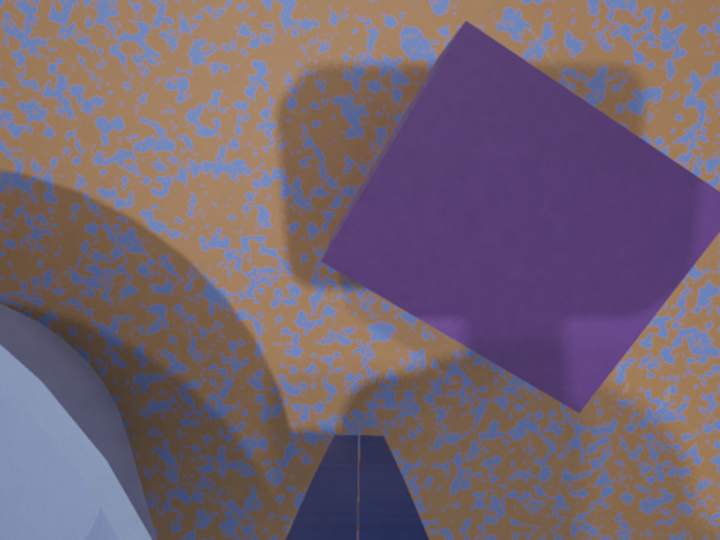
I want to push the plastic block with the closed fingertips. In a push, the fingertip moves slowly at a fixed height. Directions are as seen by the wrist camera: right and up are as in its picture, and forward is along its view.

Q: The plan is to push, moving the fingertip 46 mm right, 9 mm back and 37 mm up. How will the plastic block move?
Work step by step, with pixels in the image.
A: The push goes from (358, 453) to (612, 263).
In the image, it goes mostly right.
The center of mass is at (504, 223). Projected to the push's height, it's at (497, 220).
The push's line passes below the center of mass.
Pushing right, below the center of mass, turns it counterclockwise.
Answer: It slides, and turns counterclockwise by about 50° (seen from above).
